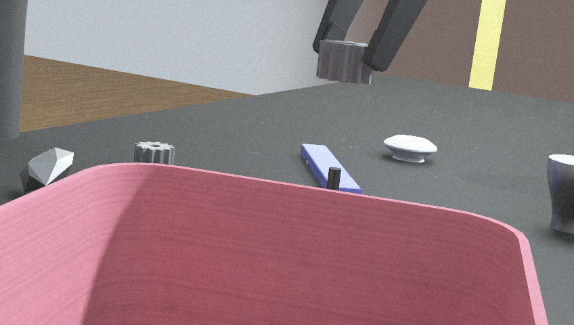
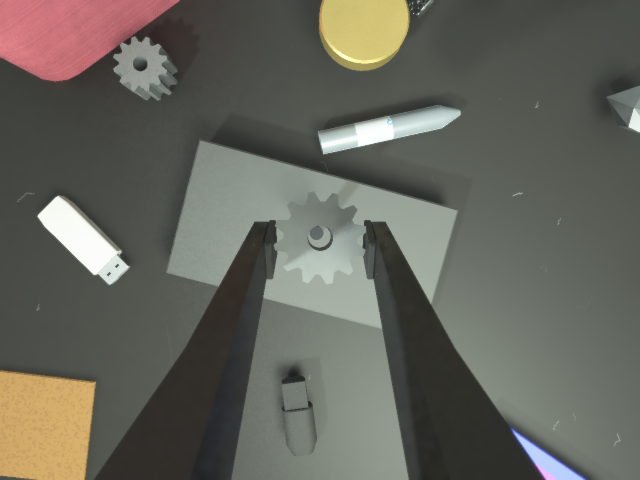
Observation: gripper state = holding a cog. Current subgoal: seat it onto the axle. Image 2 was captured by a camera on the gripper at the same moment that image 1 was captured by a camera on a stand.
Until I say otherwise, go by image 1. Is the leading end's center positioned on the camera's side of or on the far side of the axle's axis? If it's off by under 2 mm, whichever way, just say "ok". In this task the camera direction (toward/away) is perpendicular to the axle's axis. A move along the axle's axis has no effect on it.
ok

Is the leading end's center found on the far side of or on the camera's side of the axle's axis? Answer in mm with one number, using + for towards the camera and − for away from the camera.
-0.1
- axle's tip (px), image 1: x=335, y=168
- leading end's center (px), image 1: x=344, y=79
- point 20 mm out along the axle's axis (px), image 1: x=340, y=126
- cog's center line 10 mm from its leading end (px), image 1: x=347, y=57
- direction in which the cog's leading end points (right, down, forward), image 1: [-0.11, 0.97, 0.22]
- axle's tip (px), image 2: x=316, y=233
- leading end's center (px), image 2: x=319, y=236
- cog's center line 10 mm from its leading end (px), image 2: x=319, y=237
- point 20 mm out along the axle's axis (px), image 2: x=317, y=234
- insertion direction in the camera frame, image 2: [-0.02, -0.05, 1.00]
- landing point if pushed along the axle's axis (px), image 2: x=317, y=232
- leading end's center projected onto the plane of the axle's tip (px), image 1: x=334, y=168

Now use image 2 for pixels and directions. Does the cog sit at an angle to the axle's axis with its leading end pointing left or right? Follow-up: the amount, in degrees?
0°

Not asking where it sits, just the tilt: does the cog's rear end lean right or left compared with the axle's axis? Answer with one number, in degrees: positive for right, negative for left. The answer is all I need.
0
